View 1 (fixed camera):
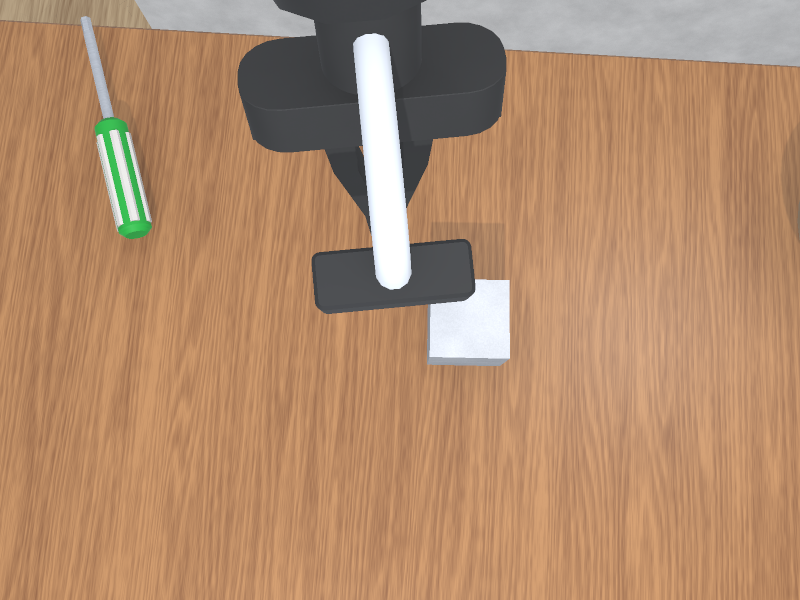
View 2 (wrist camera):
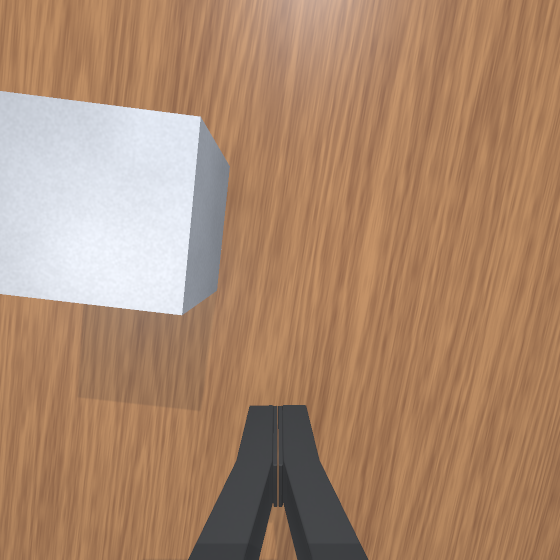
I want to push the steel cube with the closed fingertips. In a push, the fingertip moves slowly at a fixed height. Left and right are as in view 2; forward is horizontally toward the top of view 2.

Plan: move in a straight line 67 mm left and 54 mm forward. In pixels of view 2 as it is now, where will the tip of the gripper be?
[50, 251]

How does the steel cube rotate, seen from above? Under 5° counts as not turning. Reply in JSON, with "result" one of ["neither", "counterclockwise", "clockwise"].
{"result": "clockwise"}

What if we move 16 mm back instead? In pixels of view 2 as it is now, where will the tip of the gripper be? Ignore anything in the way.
[277, 474]

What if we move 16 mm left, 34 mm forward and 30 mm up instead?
[204, 350]
